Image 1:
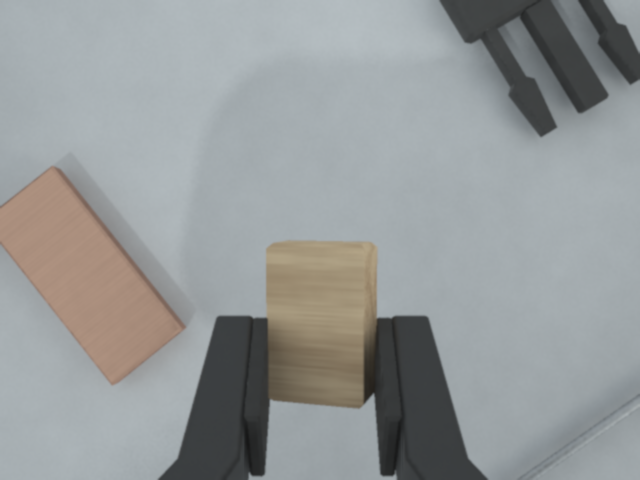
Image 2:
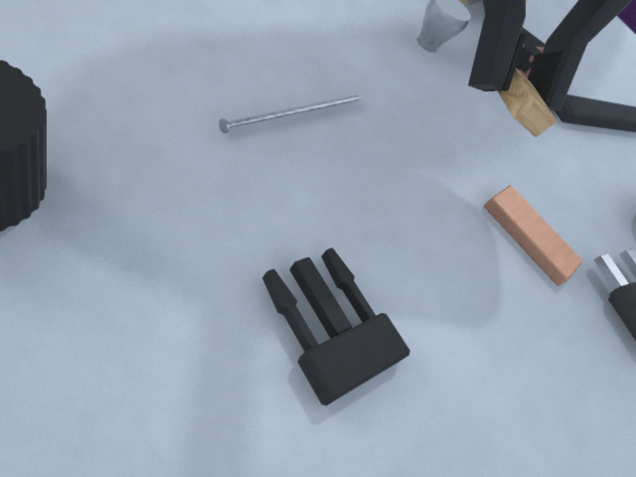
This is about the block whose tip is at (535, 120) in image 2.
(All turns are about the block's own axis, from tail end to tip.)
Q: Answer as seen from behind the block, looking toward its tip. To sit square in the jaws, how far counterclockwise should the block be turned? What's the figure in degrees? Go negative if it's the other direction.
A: -18
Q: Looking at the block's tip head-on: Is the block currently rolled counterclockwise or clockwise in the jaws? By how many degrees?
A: clockwise, 18 degrees
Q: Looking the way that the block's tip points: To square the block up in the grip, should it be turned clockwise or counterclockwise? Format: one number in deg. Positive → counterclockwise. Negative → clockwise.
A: -18
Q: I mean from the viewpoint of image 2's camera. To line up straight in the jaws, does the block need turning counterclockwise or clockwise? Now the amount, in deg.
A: counterclockwise, 18 degrees
